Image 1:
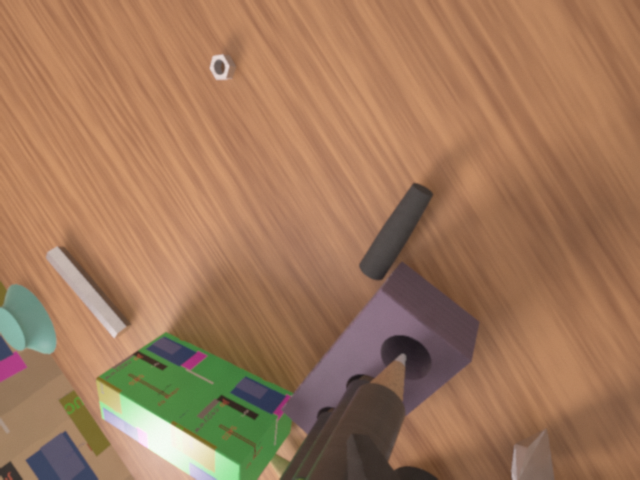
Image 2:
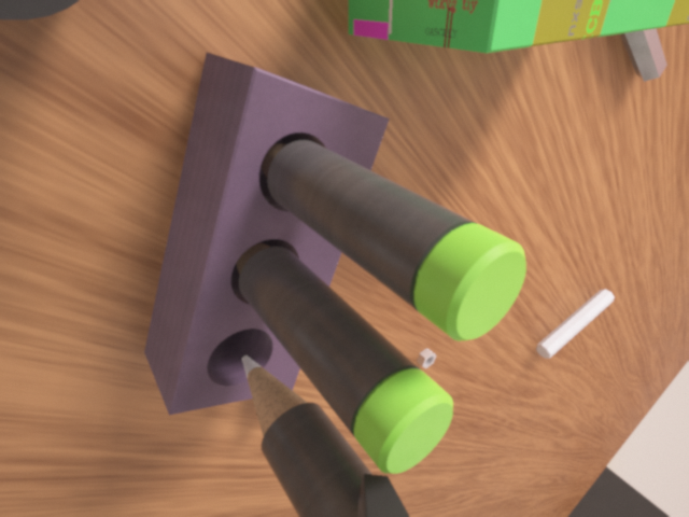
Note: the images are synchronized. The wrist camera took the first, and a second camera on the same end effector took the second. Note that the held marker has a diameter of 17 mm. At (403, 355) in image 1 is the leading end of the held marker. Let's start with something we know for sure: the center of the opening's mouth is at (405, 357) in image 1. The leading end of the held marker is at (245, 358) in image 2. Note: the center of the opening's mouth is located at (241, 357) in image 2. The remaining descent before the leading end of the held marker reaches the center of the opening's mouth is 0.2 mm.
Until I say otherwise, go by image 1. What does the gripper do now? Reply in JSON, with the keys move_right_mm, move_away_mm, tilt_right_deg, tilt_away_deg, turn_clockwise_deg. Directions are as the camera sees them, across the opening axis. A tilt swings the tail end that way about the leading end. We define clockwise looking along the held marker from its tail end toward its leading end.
{"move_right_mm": 1.0, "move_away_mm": 0.5, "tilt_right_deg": 0, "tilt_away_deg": 0, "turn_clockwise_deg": 0}
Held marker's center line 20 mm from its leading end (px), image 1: (387, 389)
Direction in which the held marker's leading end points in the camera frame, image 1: [0.45, -0.32, 0.84]
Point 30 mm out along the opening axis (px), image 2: (292, 435)
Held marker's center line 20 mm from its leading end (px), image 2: (277, 406)
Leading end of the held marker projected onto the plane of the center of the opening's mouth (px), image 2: (244, 357)
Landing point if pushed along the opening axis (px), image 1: (403, 355)

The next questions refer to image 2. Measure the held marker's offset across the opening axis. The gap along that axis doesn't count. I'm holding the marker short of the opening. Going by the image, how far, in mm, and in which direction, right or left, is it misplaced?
0.7 mm, right

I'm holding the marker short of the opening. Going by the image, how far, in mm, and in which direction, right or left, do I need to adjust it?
0.7 mm, left
